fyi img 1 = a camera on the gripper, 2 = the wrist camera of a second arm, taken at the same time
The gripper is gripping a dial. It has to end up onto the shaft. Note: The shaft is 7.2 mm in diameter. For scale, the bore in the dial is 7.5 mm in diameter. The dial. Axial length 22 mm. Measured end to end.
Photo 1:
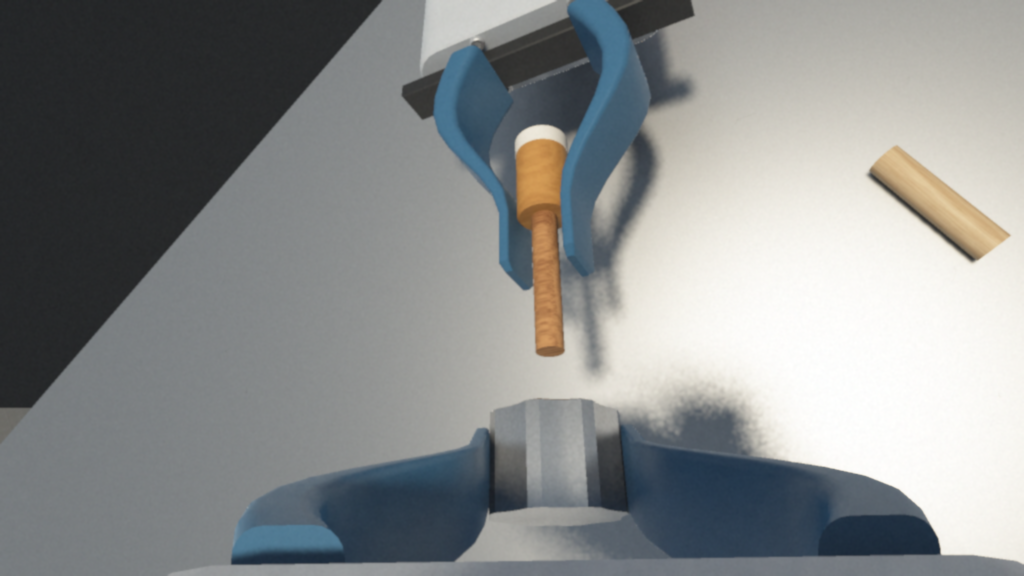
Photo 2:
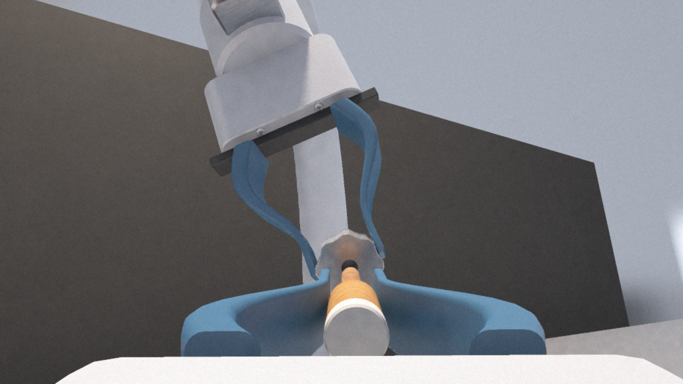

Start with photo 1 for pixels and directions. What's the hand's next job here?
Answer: It's lined up and straight, so guide it straight on.
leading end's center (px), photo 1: [552, 417]
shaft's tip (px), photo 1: [550, 351]
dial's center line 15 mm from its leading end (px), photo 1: [555, 484]
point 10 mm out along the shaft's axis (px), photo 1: [551, 390]
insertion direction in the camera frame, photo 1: [-0.01, -0.88, 0.48]
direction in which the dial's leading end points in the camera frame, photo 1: [-0.01, -0.88, 0.47]
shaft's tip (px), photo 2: [350, 276]
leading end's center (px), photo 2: [349, 268]
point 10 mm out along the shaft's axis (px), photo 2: [350, 271]
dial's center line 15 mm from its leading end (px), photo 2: [349, 262]
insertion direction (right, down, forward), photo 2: [0.00, 0.00, -1.00]
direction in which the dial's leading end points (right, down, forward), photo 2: [0.00, 0.00, -1.00]
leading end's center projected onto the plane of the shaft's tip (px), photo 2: [350, 275]
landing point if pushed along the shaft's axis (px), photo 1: [550, 351]
